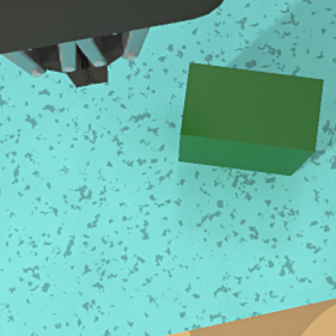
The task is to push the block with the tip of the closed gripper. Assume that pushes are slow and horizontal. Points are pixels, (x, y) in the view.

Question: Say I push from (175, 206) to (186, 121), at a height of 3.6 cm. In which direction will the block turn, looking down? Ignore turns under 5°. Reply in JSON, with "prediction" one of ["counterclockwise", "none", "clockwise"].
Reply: {"prediction": "clockwise"}
